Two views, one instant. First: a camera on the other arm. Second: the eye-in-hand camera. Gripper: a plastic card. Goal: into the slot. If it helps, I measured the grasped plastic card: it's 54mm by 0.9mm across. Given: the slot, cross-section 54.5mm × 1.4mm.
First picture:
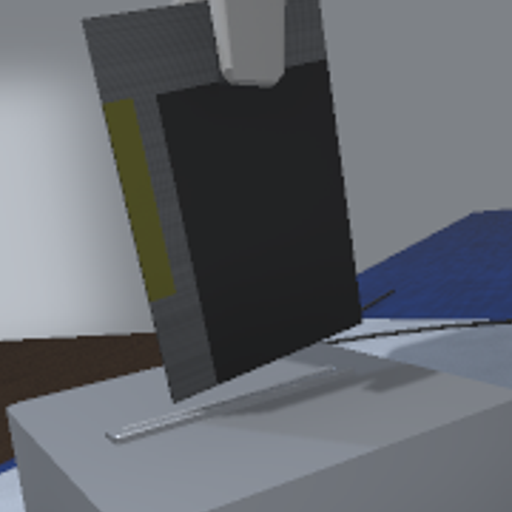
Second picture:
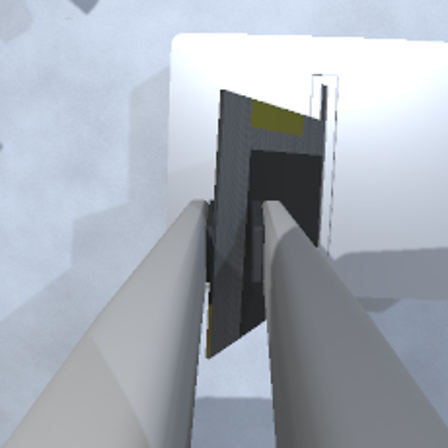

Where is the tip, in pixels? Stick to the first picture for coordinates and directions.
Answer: (274, 360)

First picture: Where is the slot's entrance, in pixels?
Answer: (237, 395)

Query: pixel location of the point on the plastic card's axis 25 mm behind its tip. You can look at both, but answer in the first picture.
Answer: (257, 267)

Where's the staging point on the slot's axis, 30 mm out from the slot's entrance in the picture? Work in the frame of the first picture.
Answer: (219, 273)

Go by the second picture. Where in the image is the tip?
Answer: (318, 204)

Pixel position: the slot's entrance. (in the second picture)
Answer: (320, 168)

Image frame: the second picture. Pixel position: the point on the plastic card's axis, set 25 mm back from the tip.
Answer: (298, 208)

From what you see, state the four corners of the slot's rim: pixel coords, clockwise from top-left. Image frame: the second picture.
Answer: (322, 88), (326, 88), (318, 244), (314, 244)

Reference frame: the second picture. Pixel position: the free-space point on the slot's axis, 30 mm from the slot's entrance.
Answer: (316, 183)

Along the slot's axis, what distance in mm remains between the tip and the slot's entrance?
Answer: 6.0 mm

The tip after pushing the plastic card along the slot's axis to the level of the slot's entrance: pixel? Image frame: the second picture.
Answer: (319, 200)

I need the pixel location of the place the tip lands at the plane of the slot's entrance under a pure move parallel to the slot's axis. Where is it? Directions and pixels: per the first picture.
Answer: (277, 384)

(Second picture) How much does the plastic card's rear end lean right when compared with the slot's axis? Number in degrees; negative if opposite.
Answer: -11

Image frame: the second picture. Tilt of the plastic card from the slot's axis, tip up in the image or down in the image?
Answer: Down

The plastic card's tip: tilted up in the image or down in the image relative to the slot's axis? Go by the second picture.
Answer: Down

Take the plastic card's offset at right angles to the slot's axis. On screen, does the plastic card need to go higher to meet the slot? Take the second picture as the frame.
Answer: Yes

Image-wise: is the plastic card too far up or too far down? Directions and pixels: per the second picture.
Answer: Too far down

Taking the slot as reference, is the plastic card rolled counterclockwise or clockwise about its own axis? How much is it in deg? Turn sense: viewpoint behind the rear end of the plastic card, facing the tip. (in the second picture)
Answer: 1 deg counterclockwise

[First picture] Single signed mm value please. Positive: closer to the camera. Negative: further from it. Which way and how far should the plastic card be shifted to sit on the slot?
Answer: 4.5

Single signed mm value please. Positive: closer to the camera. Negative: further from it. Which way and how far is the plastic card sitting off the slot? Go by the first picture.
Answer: -4.5
